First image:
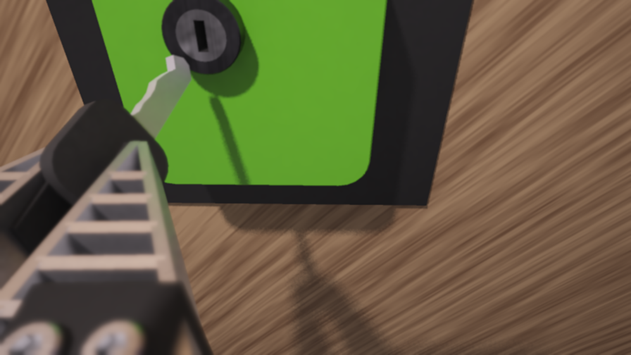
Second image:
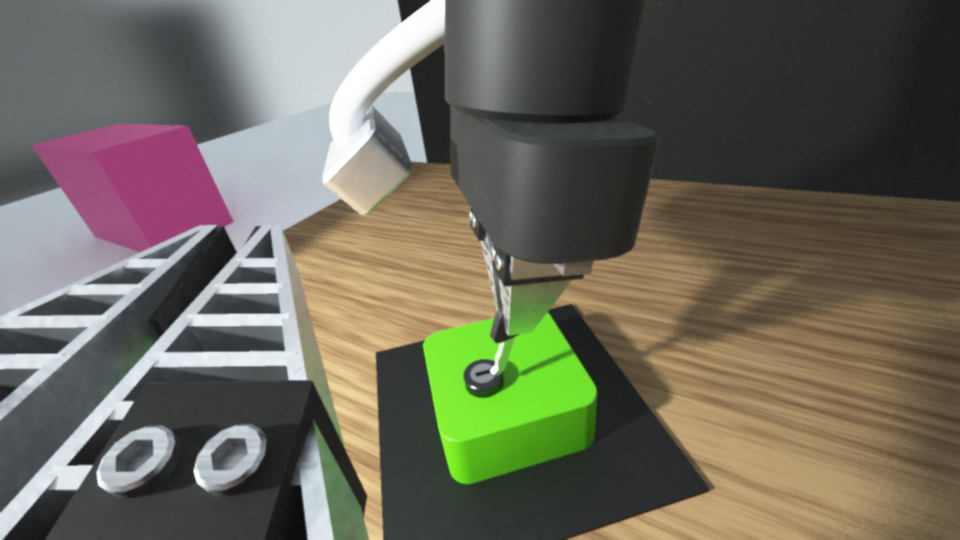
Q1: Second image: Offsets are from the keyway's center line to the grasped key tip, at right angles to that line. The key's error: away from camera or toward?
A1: Toward the camera.

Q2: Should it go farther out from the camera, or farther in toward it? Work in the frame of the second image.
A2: Farther out from the camera, 4.6 mm.

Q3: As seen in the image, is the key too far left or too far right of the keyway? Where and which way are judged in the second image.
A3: Too far right

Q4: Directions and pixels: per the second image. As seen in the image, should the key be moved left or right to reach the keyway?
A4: Left

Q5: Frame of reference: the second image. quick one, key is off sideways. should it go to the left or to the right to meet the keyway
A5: to the left

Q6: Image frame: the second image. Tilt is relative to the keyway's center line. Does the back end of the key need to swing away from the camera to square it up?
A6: Yes

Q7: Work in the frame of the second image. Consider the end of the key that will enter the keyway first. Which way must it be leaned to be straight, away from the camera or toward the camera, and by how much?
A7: Toward the camera, 5.0°

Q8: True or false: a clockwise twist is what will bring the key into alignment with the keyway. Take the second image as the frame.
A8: True

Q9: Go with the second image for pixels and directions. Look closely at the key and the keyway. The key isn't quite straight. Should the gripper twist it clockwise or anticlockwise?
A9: clockwise

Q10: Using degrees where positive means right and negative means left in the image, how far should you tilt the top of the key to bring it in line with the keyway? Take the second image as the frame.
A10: -16.0°

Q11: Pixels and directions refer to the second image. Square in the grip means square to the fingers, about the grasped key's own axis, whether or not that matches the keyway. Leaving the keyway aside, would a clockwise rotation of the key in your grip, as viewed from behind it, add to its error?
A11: No

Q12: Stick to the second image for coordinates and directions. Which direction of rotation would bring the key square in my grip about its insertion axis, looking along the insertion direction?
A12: Clockwise
